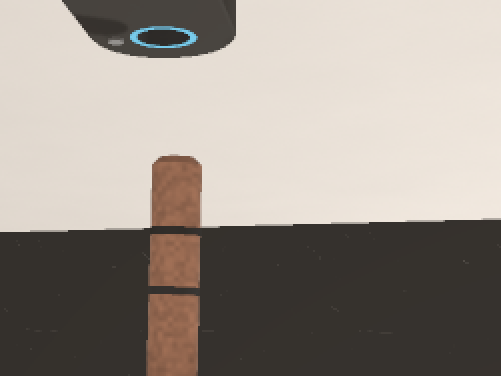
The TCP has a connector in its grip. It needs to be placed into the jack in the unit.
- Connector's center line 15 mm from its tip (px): [174, 275]
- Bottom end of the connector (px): [176, 157]
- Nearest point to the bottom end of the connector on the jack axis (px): [160, 154]
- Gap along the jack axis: 15.5 mm
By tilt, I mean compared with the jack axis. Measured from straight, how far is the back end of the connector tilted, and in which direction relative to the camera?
6.2°, away from the camera
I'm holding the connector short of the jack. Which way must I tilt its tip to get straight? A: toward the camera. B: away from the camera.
B
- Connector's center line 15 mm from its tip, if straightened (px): [174, 274]
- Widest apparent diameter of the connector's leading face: 35 px
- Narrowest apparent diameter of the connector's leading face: 4 px
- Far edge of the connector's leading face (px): [176, 159]
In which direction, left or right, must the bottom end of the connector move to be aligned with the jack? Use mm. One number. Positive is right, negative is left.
-2.1
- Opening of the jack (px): [162, 37]
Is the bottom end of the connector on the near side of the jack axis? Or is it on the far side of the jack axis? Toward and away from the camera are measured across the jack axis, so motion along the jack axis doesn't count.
Far side
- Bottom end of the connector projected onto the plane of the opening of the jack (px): [179, 41]
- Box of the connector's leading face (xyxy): [159, 155, 194, 159]
